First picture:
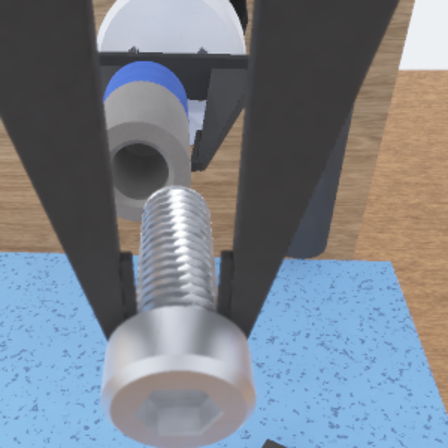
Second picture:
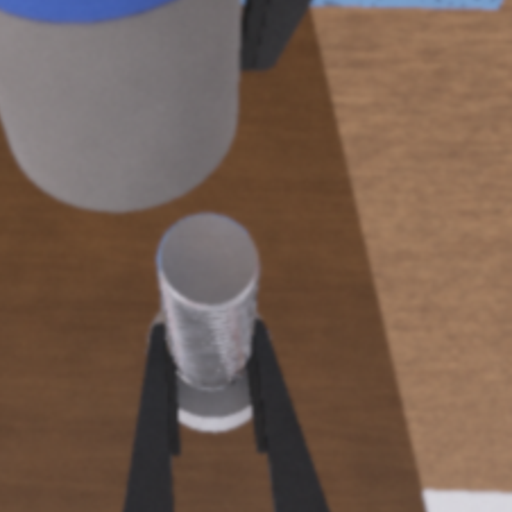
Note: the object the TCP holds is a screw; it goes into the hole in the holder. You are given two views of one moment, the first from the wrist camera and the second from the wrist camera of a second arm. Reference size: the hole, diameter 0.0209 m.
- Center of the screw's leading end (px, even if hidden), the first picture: x=176, y=215
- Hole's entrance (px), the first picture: x=139, y=175
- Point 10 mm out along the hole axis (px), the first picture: x=137, y=189
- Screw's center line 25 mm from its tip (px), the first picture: x=176, y=271
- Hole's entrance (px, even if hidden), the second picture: x=121, y=110
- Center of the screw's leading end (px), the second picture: x=207, y=258
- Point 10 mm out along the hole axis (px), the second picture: x=126, y=145
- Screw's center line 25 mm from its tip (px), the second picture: x=208, y=306
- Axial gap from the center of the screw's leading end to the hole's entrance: 39.0 mm
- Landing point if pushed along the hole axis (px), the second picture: x=205, y=140
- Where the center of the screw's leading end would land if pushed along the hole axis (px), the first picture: x=175, y=155
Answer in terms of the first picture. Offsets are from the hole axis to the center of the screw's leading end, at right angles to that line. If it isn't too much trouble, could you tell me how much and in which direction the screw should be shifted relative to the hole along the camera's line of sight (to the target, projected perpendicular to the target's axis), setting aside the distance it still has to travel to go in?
8.1 mm away from the camera
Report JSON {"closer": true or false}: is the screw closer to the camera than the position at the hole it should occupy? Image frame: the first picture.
{"closer": true}
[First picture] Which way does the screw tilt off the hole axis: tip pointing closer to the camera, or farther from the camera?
Closer
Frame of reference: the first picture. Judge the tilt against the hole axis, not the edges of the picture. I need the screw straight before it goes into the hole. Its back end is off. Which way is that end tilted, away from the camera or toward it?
Away from the camera.
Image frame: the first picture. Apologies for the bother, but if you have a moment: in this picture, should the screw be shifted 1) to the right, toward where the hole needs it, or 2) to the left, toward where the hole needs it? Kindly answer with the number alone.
2
